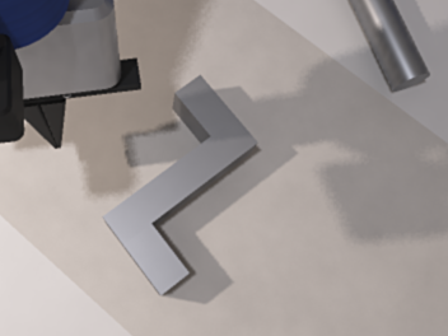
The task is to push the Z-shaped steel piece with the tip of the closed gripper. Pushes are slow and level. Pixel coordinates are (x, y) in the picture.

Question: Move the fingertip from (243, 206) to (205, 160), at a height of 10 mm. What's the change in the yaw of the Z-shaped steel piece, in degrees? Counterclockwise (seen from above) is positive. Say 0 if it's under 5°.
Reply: 20
